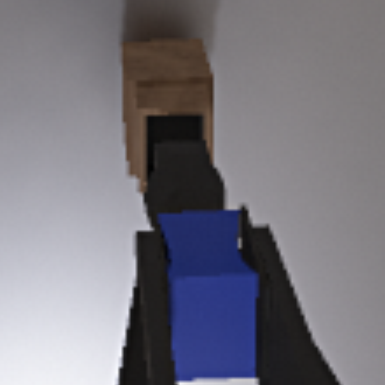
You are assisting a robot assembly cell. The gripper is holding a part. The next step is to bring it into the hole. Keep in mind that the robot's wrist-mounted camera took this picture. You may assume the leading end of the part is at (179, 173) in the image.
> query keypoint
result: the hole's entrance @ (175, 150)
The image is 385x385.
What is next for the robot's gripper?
It's lined up and straight, so push it straight in.
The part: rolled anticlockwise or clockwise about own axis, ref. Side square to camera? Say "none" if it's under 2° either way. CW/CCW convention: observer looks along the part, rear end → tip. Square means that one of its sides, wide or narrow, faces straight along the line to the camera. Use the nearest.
Clockwise
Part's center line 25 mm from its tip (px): (191, 231)
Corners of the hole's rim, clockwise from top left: (144, 115), (204, 112), (204, 184), (146, 187)
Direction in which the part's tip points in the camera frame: [-0.03, -0.37, 0.93]
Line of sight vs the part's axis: 29.7°
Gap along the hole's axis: 11.1 mm
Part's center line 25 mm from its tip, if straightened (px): (191, 231)
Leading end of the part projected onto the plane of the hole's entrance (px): (175, 150)
